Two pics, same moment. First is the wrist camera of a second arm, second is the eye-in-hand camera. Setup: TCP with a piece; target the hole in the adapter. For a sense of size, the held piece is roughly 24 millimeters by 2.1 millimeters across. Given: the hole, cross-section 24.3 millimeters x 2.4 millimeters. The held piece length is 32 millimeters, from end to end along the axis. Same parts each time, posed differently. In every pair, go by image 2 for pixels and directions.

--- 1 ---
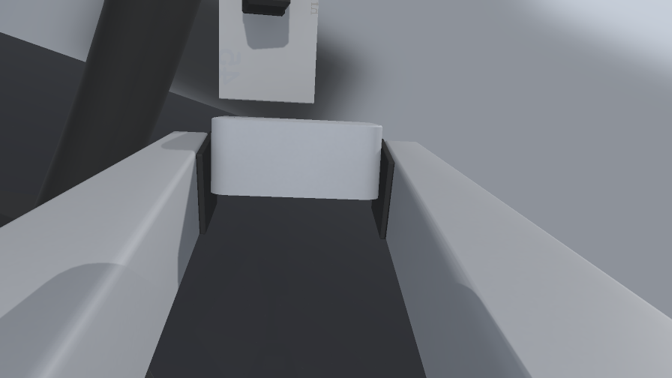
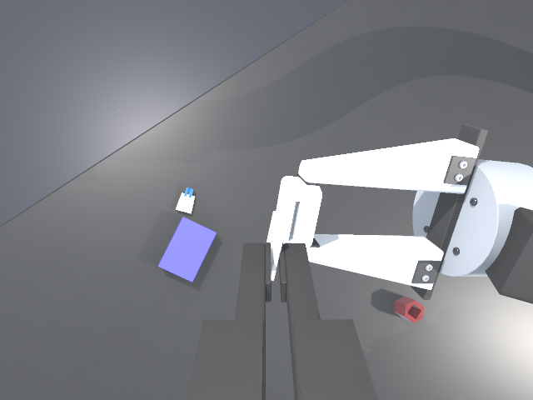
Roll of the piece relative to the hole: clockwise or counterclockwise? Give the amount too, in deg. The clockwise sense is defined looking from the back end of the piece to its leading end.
clockwise, 2.5 degrees
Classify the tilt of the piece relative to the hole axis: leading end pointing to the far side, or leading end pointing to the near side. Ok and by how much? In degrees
near side, 1.0 degrees
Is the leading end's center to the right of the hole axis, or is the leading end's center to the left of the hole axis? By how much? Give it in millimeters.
left, 13.4 mm
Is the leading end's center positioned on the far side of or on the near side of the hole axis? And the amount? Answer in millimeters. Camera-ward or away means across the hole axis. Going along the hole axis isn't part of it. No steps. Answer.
far side, 2.2 mm
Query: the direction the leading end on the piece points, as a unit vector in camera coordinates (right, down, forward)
[-0.08, -0.36, 0.93]

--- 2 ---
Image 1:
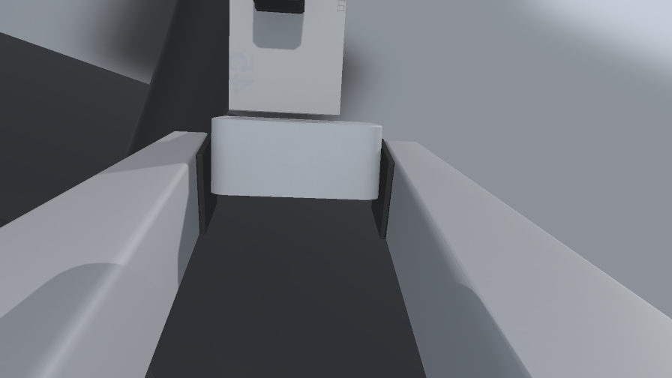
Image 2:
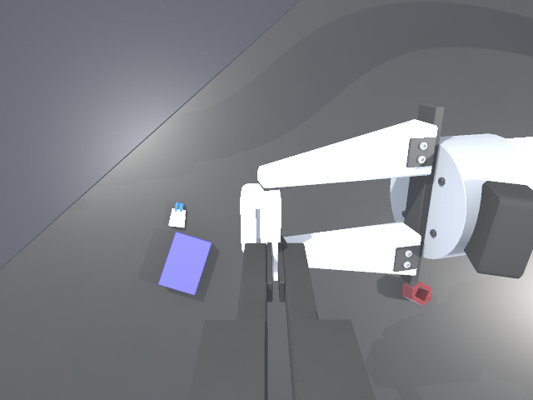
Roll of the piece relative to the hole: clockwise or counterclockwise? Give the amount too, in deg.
0.0 degrees
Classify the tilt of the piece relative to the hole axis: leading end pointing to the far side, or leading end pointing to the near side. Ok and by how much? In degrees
far side, 0.1 degrees
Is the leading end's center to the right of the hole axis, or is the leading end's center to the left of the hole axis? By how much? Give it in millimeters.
right, 7.0 mm
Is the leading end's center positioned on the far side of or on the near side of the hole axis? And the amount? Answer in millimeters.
far side, 0.4 mm
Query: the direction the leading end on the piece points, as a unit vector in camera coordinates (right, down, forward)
[-0.06, -0.36, 0.93]

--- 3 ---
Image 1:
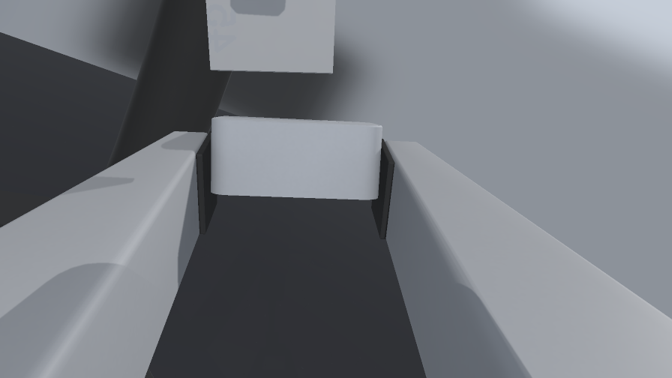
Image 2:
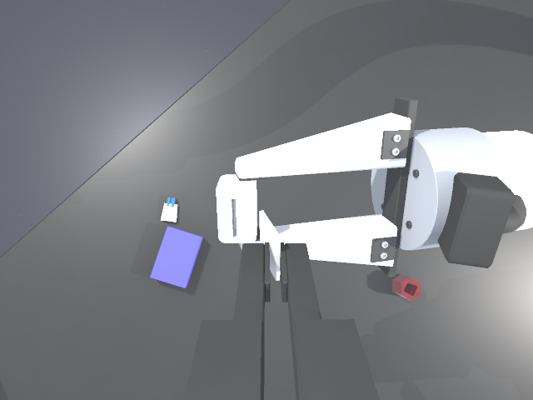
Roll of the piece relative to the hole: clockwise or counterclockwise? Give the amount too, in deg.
0.0 degrees
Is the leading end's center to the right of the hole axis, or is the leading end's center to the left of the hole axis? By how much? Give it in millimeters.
right, 15.8 mm
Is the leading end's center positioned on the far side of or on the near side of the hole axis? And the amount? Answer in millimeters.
far side, 1.0 mm
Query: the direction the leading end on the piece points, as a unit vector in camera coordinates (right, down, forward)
[-0.26, -0.37, 0.89]
